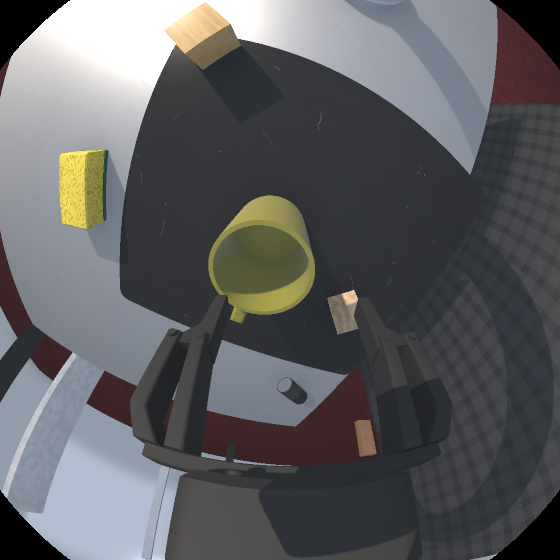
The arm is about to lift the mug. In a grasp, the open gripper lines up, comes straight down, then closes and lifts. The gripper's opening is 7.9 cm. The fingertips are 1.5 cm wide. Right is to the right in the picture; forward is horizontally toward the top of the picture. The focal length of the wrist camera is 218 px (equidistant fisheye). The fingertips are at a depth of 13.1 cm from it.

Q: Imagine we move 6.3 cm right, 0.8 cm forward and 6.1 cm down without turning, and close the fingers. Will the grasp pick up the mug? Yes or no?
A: No
